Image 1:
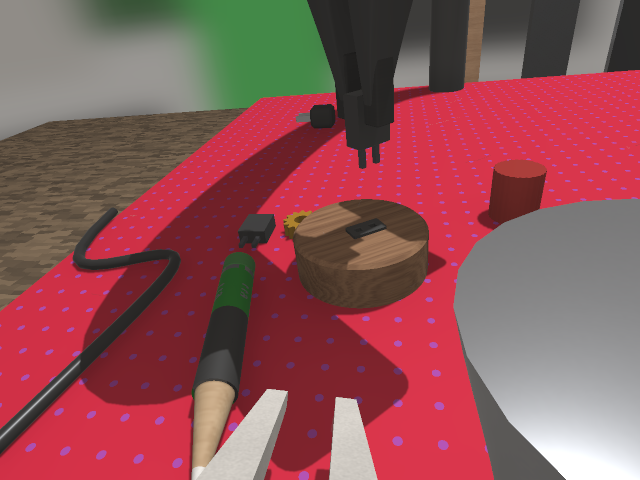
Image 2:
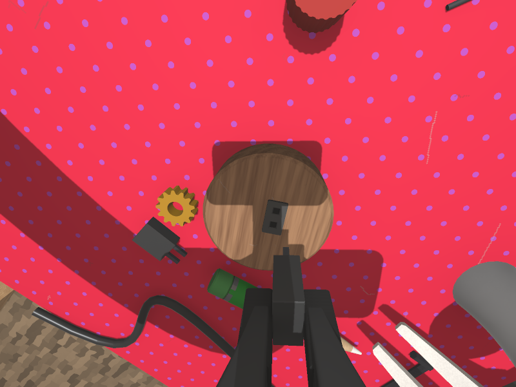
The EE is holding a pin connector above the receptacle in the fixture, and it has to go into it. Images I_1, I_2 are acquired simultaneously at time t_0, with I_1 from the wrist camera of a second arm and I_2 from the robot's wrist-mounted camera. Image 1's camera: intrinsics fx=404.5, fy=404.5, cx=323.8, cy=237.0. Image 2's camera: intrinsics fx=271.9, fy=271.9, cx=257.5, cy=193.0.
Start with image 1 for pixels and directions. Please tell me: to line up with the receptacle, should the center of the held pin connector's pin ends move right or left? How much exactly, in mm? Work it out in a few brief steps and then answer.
Tip at x=369, y=165, receptacle at x=365, y=227
Gap along the axis ≈ 33.9 mm
Pushed straight in, it lands at x=372, y=230
Its miss has a component of 6.7 px right
Scale that way ≈ 2.04 px/mm
Offset = 6.7 / 2.04 = 3.3 mm
Final answer: Left, 3.3 mm

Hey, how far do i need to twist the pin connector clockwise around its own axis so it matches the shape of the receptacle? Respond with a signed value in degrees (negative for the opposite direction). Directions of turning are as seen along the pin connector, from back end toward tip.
12

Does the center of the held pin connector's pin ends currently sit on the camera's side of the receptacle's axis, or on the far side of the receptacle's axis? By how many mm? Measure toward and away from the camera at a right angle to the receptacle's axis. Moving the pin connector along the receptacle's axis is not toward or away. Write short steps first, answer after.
Image 1: tip at x=369, y=165, receptacle at x=365, y=227
Image 2: tip at x=285, y=258, receptacle at x=274, y=218
Let g be the gap along the axis, d the offset away from image 1's camera, and s the offset to the right in image 1
s ≈ 3.3 mm
In image 1 it looks 27.6 mm out along the axis: 0.87 g + 0.5 d = 27.6
In image 2 it looks 15.3 mm out along the axis: 0.46 g - 0.54 d - 0.7 s = 15.3
Solving: g = 33.9 mm, d = -3.8 mm
Final answer: Camera's side, 3.8 mm
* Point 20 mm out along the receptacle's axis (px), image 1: x=363, y=190
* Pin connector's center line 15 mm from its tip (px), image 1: x=367, y=131
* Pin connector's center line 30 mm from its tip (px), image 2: x=288, y=319
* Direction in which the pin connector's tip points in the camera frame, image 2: [0.07, -0.38, 0.92]
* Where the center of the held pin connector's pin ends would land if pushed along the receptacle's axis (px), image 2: x=284, y=218
